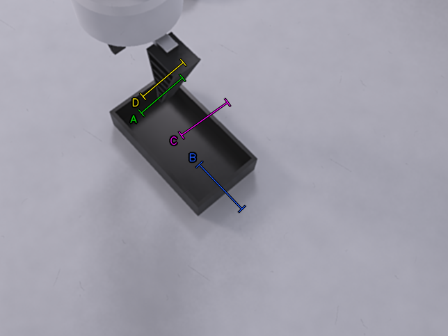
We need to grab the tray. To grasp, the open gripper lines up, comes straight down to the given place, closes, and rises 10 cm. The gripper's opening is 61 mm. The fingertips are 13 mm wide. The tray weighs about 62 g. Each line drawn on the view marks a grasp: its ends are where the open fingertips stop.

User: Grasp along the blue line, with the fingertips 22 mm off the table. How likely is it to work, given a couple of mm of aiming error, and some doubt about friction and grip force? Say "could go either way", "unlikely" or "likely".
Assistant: likely
